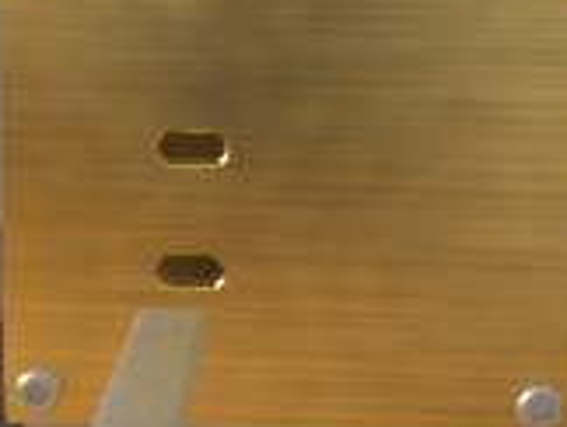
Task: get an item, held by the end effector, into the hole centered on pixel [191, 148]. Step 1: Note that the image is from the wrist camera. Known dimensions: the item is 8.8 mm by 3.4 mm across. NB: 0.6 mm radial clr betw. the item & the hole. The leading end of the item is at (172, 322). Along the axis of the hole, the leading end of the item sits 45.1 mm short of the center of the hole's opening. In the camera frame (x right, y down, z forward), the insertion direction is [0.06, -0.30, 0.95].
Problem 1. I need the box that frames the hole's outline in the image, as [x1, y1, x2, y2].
[157, 132, 226, 165]
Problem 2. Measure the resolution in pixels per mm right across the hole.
7.0
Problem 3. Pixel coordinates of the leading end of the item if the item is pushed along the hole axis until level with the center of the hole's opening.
(190, 244)
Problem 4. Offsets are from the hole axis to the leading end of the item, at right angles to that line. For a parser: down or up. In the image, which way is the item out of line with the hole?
down
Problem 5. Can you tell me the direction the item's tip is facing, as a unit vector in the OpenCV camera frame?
[0.08, -0.29, 0.96]
